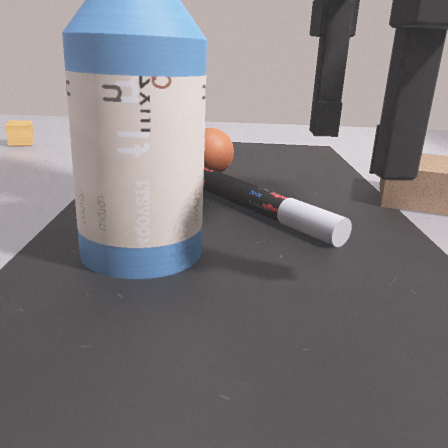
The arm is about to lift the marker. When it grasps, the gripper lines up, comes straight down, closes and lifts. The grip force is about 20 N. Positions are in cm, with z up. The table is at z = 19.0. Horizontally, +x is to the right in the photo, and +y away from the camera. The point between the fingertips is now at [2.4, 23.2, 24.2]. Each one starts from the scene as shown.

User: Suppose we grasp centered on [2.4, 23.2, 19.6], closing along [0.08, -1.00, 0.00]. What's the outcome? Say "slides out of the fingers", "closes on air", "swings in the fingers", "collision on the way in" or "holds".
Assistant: slides out of the fingers

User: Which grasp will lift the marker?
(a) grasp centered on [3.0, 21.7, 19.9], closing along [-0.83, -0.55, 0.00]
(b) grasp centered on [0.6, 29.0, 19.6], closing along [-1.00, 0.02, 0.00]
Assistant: (b)

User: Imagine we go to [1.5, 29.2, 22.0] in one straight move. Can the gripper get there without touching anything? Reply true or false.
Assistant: true

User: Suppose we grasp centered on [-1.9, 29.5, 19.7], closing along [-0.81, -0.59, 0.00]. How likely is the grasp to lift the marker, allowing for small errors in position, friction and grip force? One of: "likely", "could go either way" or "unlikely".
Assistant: likely
